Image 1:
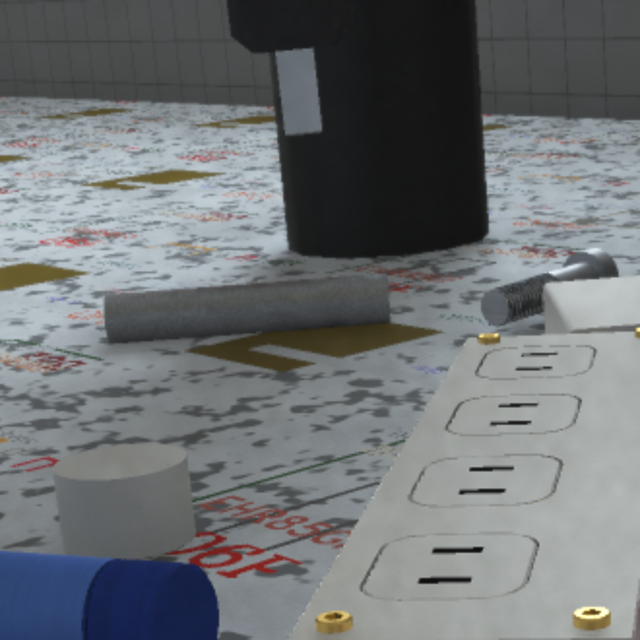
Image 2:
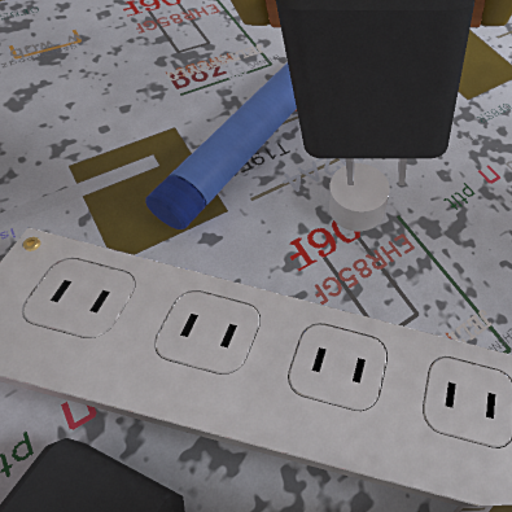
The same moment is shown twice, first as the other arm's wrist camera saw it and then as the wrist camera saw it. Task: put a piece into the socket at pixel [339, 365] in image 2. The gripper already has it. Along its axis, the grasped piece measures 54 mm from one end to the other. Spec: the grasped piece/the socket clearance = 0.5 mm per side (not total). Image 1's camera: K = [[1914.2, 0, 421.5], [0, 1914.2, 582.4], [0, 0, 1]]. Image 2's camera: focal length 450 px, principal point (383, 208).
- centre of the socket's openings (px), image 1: (514, 413)
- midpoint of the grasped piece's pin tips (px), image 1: (302, 125)
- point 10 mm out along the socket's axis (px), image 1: (511, 359)
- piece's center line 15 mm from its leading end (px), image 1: (292, 36)
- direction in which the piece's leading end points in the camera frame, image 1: [0.09, 0.90, 0.43]
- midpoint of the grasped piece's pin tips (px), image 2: (376, 176)
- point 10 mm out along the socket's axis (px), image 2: (340, 355)
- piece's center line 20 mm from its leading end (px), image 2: (376, 118)
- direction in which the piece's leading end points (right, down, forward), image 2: [-0.01, 0.58, 0.82]
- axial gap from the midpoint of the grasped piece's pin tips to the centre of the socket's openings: 0.0528 m
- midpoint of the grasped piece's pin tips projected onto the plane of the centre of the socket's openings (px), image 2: (359, 268)
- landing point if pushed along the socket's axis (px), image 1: (329, 423)
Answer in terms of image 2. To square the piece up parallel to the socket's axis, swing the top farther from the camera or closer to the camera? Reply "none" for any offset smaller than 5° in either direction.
none
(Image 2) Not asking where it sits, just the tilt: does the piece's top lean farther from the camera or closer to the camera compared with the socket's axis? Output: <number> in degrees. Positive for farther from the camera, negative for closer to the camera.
1
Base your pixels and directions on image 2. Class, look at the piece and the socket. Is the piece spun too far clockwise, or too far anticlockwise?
anticlockwise
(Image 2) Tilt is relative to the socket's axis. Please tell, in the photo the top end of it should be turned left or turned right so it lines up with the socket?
right
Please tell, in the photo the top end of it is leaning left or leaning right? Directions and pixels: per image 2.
left
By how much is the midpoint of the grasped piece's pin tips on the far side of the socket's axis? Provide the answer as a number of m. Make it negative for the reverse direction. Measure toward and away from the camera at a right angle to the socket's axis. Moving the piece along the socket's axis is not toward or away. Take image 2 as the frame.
0.0336
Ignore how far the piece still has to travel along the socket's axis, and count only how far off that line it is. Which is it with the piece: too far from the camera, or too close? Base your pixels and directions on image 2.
Too far from the camera, 33.6 mm.
